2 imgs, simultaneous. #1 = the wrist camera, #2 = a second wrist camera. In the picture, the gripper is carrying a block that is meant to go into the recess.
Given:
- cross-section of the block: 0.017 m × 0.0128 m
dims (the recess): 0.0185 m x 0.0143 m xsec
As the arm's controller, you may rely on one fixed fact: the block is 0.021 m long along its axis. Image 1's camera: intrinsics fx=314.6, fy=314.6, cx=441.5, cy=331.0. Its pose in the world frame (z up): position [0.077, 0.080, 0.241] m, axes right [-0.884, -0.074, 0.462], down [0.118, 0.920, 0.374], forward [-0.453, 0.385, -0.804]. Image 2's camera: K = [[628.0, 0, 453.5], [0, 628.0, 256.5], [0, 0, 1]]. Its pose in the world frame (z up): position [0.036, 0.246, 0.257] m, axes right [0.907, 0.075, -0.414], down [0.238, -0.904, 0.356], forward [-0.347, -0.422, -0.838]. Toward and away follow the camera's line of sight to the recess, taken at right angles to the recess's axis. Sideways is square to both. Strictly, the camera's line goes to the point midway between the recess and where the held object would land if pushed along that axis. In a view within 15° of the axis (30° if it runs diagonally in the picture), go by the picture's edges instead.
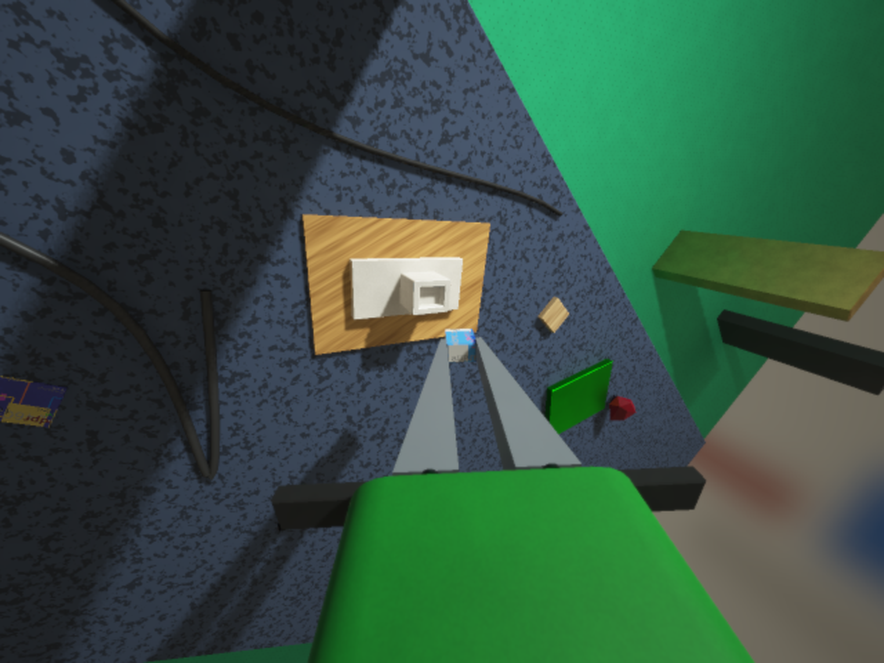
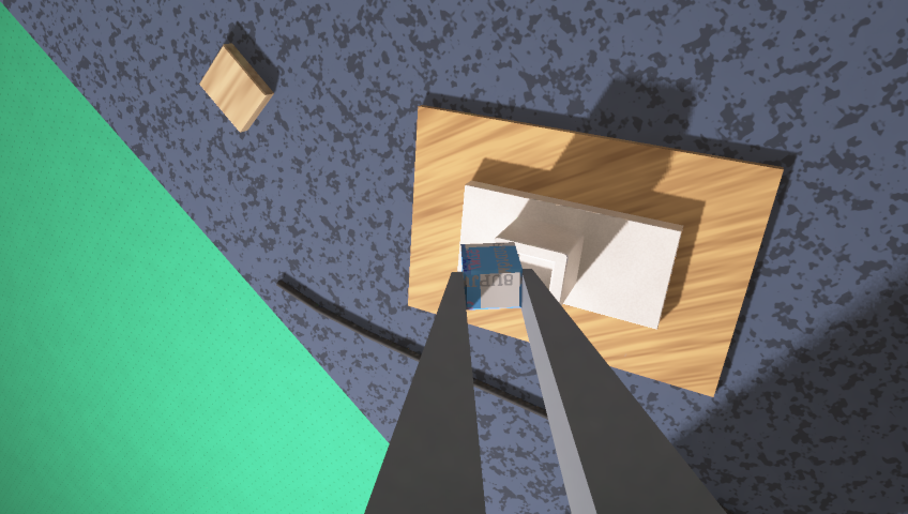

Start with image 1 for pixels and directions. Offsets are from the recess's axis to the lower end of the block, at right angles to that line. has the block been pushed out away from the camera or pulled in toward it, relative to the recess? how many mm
pushed out away from the camera, 14 mm
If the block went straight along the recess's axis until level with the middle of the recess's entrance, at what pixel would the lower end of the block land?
(436, 320)
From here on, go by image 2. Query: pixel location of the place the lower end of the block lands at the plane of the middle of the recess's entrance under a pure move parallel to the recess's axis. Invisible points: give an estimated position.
(520, 228)
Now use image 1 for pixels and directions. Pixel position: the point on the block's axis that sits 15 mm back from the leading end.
(460, 348)
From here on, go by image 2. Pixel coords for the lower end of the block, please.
(487, 260)
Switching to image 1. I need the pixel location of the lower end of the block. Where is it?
(458, 337)
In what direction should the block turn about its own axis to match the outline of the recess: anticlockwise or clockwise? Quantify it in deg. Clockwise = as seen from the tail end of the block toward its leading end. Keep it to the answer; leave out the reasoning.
Clockwise, 7°
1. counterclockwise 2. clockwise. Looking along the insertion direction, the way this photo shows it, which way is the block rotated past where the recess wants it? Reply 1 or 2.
1
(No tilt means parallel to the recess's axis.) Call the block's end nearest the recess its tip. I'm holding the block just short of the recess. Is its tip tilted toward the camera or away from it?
Away from the camera.
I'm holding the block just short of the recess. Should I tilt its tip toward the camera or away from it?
Toward the camera.
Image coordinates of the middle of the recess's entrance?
(432, 297)
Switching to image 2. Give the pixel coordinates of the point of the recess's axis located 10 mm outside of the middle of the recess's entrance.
(517, 285)
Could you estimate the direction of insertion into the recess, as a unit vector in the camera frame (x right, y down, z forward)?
[0.41, -0.36, 0.84]
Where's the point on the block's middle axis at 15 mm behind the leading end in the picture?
(491, 281)
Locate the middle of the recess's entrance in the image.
(526, 274)
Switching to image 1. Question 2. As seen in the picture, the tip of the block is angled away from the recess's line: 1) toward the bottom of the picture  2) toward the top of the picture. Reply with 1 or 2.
2
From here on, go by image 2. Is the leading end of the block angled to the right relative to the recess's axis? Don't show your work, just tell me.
No
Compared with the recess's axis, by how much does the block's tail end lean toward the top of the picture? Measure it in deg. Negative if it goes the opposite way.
-1
